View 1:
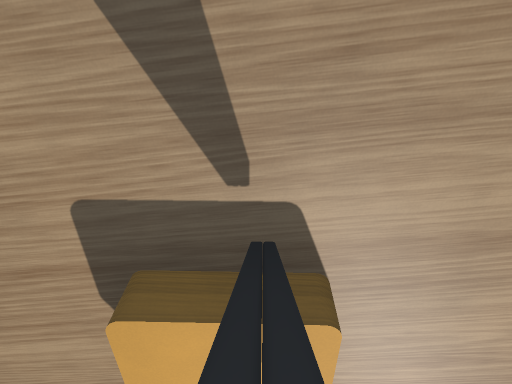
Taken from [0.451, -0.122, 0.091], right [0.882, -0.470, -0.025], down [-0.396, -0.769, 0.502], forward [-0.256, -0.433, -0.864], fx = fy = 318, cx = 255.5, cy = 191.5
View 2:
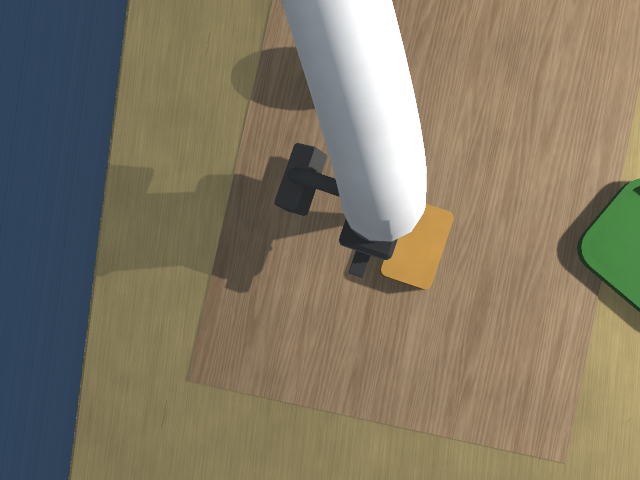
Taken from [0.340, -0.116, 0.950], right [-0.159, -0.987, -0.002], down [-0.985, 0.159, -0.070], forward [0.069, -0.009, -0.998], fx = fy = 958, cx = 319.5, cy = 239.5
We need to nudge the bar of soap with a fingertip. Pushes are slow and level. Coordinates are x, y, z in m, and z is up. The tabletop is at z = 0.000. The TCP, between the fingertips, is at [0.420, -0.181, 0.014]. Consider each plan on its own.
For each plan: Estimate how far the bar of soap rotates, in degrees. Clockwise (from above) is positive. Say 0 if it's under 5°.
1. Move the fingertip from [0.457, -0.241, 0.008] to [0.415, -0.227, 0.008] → 0
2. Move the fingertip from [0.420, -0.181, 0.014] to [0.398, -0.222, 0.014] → 22
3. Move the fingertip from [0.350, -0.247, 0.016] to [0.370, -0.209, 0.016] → 27
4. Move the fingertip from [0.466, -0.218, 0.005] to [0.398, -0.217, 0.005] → 0
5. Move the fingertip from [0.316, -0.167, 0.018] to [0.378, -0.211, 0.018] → 0
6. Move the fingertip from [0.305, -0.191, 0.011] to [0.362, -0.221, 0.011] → -8
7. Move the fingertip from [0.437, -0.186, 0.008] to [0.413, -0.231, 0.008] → 30
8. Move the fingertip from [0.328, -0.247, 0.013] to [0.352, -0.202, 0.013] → 26
